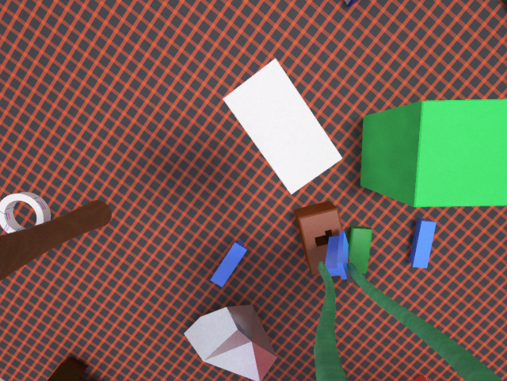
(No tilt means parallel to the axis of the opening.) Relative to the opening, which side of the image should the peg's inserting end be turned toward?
Left
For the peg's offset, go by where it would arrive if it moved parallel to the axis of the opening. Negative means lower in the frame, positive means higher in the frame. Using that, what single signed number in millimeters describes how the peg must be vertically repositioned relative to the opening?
-2.7 mm
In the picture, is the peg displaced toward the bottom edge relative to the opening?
No
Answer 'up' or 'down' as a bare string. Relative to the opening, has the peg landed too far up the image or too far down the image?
up
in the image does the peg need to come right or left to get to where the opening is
left
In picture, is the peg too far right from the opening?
Yes
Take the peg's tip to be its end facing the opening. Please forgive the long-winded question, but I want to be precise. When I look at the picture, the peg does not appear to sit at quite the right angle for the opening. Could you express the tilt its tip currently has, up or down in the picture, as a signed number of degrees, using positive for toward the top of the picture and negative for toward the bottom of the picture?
+13°
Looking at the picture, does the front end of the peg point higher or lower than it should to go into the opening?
higher
